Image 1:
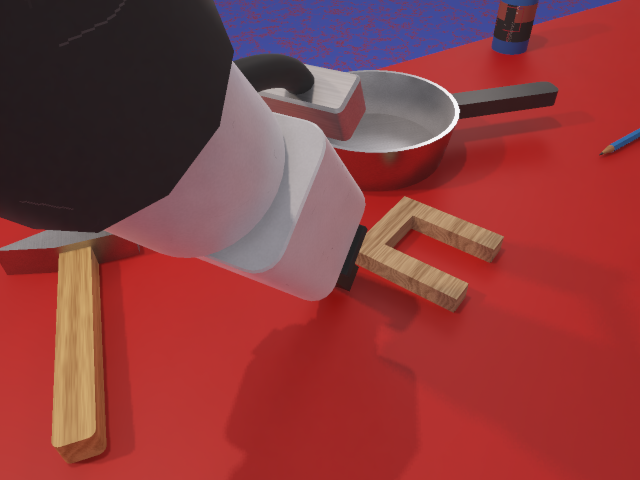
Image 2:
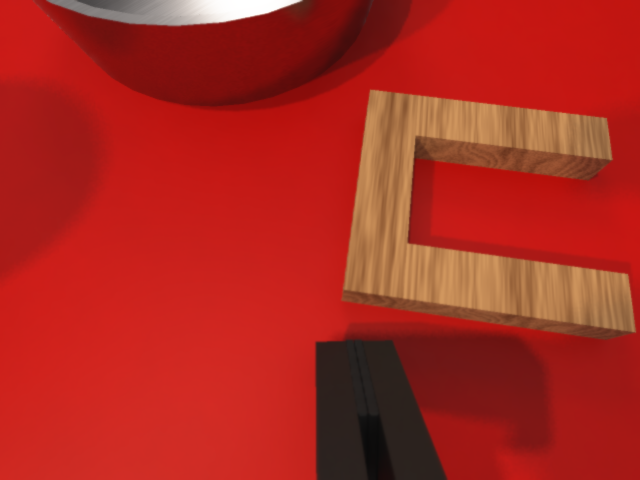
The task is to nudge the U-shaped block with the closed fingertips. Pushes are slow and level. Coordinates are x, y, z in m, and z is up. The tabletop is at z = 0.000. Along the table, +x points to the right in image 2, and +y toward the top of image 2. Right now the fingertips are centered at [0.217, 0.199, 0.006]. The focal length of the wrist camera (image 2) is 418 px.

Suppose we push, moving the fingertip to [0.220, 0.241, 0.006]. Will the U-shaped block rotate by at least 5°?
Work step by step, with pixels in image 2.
The push goes from [353, 367] to [356, 230].
In image 2, it goes mostly up.
The center of mass is at [460, 203].
The push's line passes left of the center of mass.
Pushing up, left of the center of mass, turns it clockwise.
Answer: Yes

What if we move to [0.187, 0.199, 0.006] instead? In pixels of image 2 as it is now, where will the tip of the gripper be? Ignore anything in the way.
[244, 367]

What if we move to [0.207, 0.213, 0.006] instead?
[315, 318]

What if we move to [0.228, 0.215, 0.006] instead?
[388, 310]

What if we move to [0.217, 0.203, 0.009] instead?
[353, 349]

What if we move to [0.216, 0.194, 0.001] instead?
[346, 386]
